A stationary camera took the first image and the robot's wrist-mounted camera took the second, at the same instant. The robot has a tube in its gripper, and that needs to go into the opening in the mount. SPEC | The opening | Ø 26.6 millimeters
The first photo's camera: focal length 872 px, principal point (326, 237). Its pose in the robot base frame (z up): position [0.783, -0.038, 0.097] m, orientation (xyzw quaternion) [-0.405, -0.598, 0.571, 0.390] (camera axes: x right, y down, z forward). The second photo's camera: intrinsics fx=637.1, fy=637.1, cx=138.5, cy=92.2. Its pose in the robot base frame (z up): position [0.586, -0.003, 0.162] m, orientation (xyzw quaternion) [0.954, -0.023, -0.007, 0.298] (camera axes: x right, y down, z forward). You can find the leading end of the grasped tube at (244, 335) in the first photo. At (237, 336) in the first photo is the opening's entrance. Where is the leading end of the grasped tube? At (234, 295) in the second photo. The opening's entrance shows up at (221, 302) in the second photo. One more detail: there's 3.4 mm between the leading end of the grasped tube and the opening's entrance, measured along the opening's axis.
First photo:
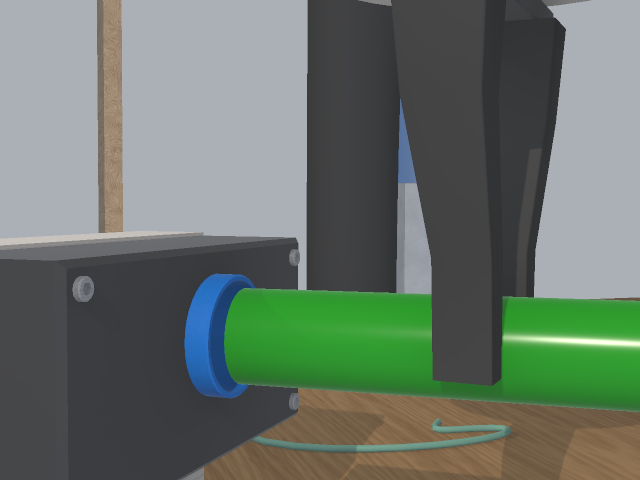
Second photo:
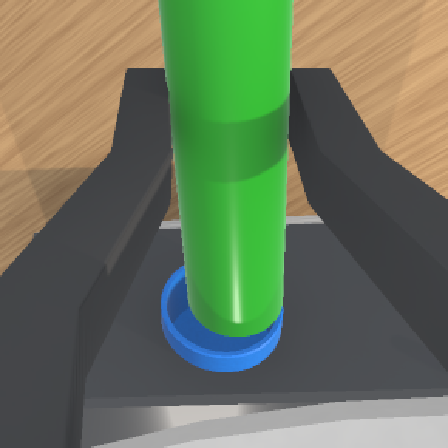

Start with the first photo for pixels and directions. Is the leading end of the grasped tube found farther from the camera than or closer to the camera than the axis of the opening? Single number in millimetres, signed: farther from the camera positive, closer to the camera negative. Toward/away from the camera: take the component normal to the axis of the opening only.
-3.1

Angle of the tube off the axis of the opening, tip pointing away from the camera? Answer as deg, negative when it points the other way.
-3

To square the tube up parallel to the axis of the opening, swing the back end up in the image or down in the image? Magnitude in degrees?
down, 1°
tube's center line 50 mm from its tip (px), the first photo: (458, 346)
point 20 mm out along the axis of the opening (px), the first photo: (315, 341)
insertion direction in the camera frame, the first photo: [-0.93, -0.02, 0.37]
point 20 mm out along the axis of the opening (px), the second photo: (223, 245)
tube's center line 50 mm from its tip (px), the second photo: (229, 131)
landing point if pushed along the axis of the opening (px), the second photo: (234, 304)
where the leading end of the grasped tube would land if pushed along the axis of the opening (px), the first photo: (231, 335)
